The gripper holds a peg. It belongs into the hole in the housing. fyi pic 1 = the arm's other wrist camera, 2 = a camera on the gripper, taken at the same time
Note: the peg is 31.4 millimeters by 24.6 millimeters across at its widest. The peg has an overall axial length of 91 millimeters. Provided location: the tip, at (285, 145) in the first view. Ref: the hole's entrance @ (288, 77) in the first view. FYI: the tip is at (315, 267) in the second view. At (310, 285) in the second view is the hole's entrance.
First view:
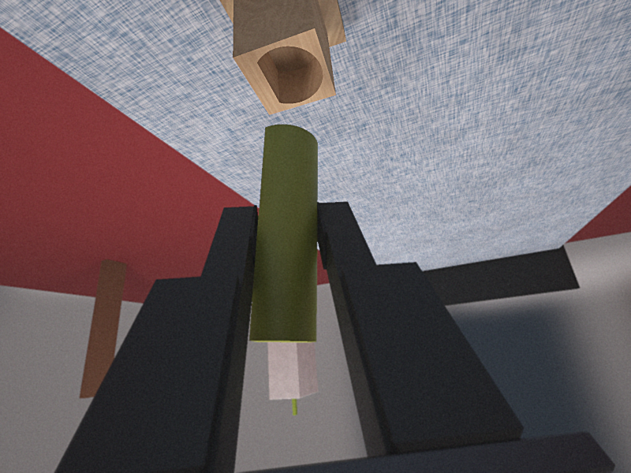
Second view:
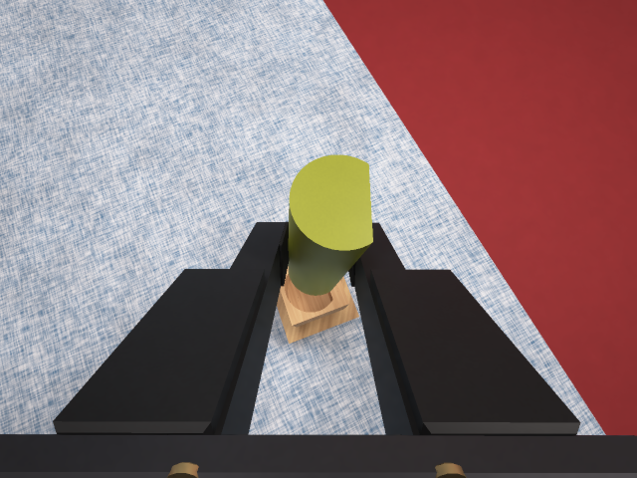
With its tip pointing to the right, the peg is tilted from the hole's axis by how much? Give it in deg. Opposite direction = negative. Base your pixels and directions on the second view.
-5
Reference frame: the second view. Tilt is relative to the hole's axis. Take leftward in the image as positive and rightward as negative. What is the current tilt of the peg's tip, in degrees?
5°
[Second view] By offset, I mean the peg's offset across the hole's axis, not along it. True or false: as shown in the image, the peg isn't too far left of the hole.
True
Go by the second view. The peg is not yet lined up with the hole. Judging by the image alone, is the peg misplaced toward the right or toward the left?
Toward the right
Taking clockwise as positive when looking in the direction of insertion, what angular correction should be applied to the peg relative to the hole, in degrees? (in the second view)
-20°
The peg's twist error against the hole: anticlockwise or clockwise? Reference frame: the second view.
The twist error is clockwise.
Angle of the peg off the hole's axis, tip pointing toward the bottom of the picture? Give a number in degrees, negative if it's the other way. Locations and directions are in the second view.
1
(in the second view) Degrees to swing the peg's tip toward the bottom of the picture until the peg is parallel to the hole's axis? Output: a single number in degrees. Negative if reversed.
-1
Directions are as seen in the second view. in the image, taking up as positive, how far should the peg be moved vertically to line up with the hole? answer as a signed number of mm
-4 mm
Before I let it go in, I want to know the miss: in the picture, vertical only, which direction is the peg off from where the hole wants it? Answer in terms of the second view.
Up
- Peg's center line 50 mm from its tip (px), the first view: (281, 242)
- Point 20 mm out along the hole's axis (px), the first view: (290, 108)
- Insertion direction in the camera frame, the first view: [-0.08, -0.93, 0.35]
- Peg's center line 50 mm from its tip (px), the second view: (325, 241)
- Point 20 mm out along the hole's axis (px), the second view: (309, 280)
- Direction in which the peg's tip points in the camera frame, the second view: [-0.10, 0.31, 0.95]
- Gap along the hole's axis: 39 mm
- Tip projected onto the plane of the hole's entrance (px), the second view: (315, 279)
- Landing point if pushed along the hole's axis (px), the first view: (282, 84)
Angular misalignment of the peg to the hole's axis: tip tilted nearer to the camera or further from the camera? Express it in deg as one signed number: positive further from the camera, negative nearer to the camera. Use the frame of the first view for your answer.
-1
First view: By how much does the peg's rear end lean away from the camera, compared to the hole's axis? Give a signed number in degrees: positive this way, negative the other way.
1
